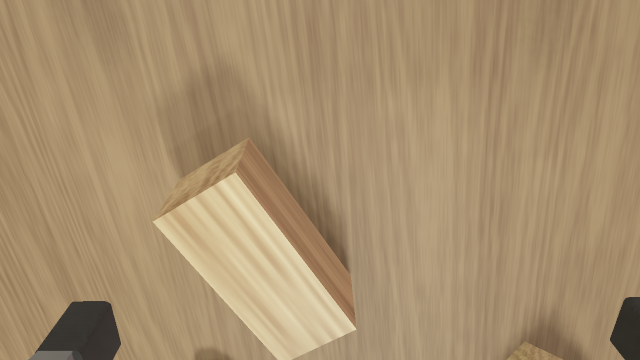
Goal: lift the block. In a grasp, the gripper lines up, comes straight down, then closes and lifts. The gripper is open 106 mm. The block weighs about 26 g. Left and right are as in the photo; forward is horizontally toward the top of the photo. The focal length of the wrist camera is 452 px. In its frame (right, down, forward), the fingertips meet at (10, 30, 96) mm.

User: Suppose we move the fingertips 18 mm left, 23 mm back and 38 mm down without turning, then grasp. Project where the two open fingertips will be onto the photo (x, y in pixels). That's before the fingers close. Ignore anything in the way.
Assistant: (120, 290) and (462, 288)

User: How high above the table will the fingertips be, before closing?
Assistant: 17 mm

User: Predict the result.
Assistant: It's held firmly, and lifts cleanly.

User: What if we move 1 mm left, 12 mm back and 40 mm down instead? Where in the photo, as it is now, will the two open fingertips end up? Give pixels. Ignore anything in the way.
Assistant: (175, 260) and (524, 257)
